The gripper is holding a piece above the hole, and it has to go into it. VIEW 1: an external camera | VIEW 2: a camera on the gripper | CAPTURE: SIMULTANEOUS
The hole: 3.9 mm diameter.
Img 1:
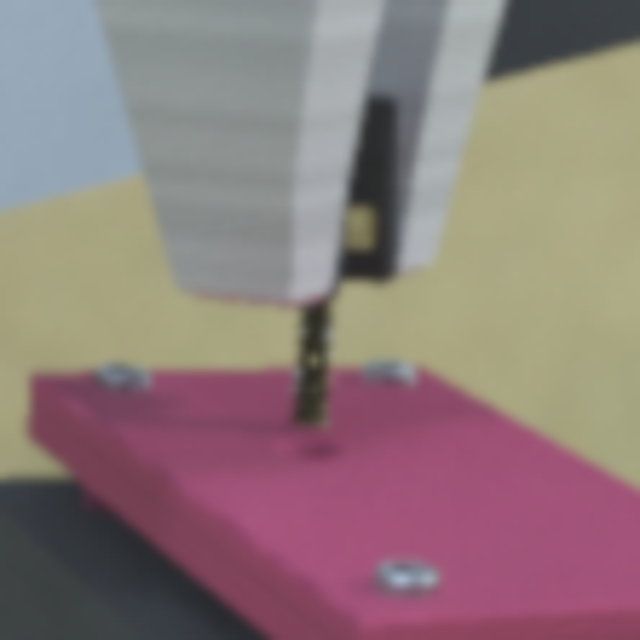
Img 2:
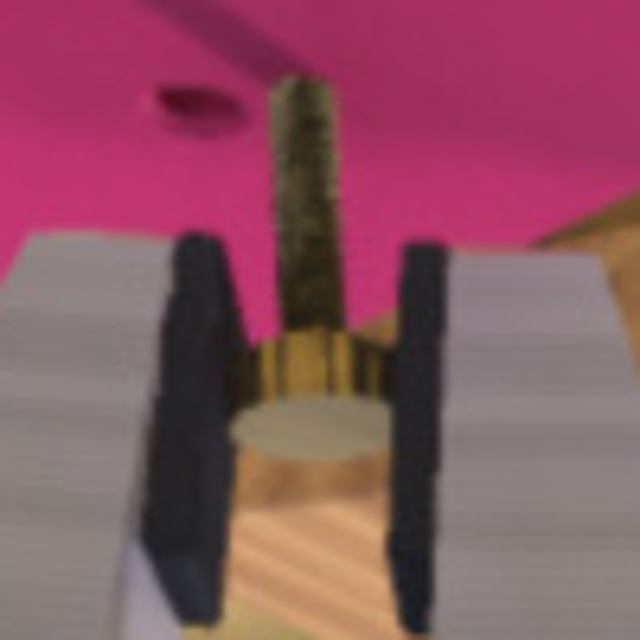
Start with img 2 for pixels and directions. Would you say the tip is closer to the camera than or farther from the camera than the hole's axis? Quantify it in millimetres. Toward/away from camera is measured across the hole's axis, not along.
closer, 4 mm
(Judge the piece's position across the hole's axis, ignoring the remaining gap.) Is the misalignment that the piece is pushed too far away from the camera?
No
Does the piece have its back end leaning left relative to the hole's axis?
no
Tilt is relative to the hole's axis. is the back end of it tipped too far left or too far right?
right
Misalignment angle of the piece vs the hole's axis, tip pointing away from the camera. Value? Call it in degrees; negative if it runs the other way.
+4.0
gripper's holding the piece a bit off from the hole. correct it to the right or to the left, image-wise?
to the left
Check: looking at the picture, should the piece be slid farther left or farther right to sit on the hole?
Farther left
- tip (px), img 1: [308, 425]
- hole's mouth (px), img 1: [309, 448]
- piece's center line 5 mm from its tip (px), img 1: [313, 359]
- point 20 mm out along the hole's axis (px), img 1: [326, 179]
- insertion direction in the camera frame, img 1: [-0.11, 0.96, 0.26]
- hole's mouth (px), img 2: [194, 113]
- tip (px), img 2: [301, 93]
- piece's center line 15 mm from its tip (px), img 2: [317, 396]
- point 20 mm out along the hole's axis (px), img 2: [150, 522]
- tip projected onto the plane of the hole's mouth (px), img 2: [302, 86]
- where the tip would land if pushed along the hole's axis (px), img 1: [308, 429]
